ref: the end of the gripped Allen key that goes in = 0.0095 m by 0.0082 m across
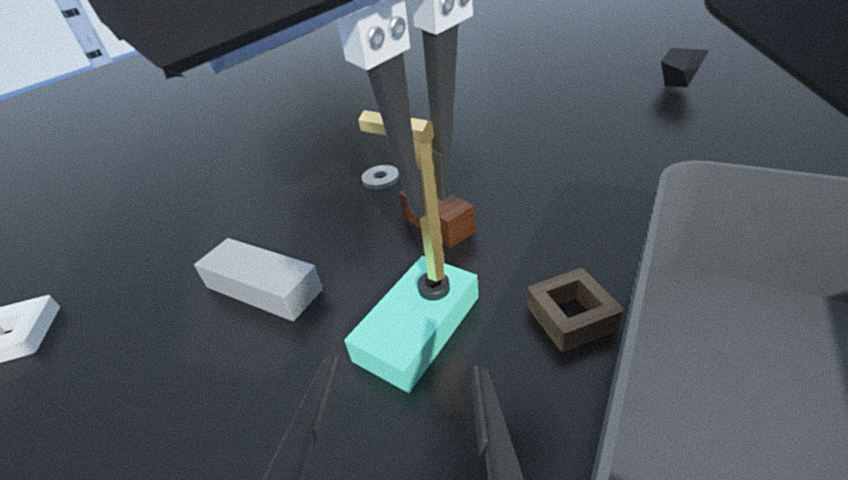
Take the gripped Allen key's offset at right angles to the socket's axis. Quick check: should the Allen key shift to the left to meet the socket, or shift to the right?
It should shift to the left.
